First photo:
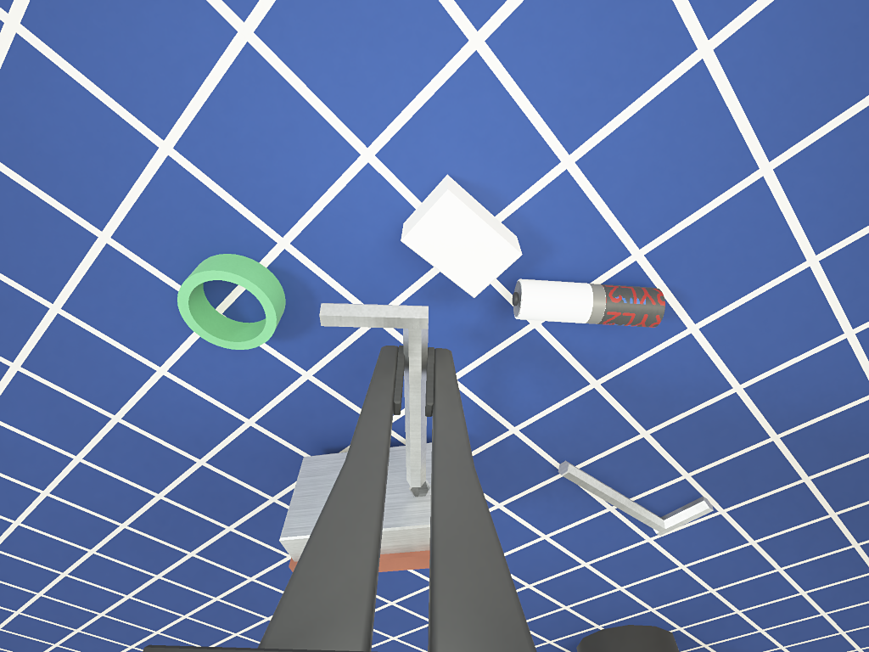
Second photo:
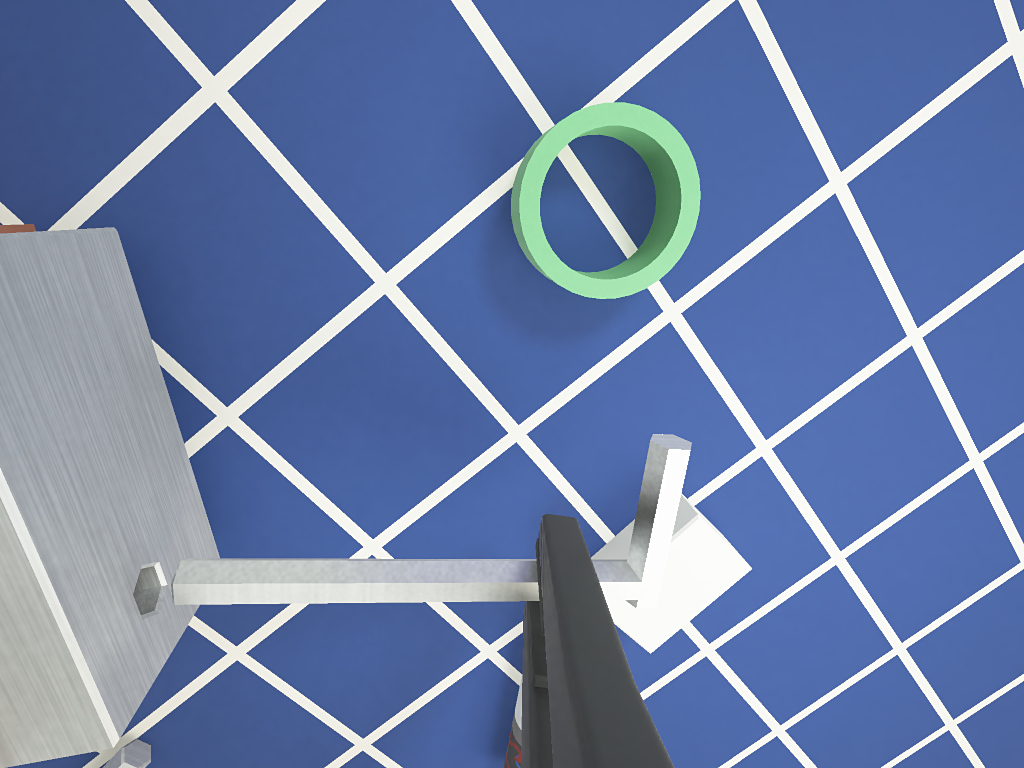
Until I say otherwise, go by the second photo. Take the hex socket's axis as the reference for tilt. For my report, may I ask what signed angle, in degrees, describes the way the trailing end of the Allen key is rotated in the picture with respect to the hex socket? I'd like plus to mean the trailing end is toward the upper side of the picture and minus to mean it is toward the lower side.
-9.0°
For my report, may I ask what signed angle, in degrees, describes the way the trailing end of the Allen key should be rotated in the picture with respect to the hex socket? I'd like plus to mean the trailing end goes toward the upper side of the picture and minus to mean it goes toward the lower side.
+9.0°
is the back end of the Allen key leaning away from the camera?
yes
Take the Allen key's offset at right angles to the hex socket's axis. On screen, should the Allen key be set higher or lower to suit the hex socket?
lower
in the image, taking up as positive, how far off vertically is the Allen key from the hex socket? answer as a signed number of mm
+1 mm
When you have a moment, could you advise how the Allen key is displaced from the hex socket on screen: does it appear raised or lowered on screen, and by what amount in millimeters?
Raised, 1 mm
